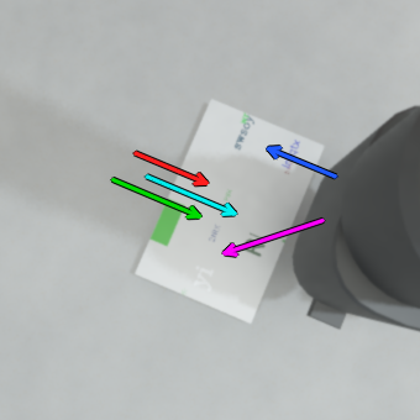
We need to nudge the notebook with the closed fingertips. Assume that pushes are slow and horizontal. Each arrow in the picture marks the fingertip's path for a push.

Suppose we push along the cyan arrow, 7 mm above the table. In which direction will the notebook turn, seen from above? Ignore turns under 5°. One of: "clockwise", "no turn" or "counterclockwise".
no turn
